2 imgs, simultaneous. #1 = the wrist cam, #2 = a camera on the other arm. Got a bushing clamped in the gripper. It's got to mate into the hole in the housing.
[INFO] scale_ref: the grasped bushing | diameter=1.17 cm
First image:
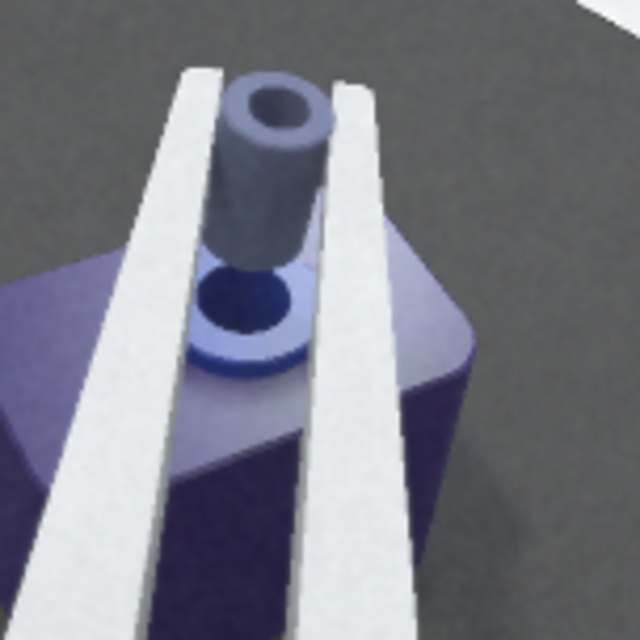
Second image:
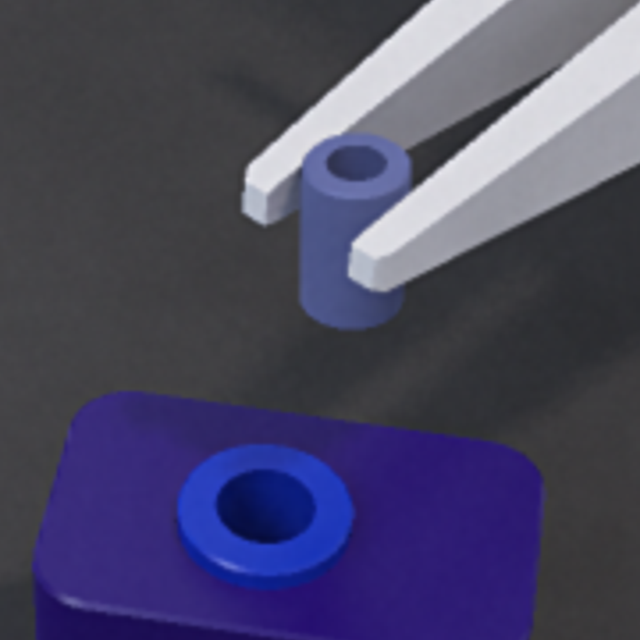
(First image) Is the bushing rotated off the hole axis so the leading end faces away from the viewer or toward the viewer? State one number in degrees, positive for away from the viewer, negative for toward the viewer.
0
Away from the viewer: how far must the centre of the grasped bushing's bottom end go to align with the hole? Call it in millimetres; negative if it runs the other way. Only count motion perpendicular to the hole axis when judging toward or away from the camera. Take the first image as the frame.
13.1
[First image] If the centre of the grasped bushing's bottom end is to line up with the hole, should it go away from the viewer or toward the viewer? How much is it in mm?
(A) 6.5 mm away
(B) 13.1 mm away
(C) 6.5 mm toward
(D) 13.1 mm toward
B
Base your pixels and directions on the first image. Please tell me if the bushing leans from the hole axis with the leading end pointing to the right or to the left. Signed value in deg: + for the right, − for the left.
-5
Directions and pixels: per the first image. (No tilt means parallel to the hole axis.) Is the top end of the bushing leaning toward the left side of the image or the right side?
Right side
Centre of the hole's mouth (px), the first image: (243,297)
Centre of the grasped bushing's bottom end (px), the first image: (251,231)
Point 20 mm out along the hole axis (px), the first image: (256,180)
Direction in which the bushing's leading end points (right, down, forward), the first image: [-0.16, 0.71, 0.69]
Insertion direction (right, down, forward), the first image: [-0.08, 0.72, 0.69]
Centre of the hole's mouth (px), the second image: (265,506)
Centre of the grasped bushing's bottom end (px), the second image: (351,295)
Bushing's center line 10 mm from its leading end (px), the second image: (354,223)
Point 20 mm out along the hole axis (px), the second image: (275,386)
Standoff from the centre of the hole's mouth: 24.8 mm
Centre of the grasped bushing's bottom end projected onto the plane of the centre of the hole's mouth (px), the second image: (334,447)
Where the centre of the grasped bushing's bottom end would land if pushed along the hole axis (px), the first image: (235,378)
